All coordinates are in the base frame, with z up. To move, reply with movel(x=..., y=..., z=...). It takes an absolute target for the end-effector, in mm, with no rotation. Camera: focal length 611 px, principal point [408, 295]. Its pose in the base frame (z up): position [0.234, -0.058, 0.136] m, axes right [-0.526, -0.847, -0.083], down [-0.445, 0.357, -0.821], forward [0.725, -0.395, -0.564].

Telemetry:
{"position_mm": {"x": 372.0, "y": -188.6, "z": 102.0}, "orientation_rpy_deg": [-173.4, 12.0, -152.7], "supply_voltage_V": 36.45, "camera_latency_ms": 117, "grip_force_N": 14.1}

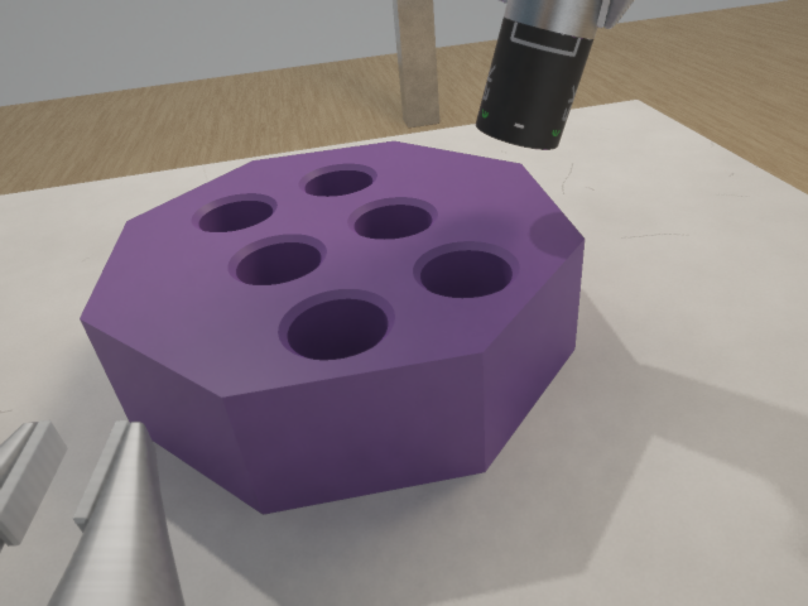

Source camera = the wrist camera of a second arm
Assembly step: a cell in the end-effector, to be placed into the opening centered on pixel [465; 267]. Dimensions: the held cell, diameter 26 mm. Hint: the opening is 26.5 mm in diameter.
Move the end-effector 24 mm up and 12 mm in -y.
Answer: movel(x=372.0, y=-200.6, z=126.0)
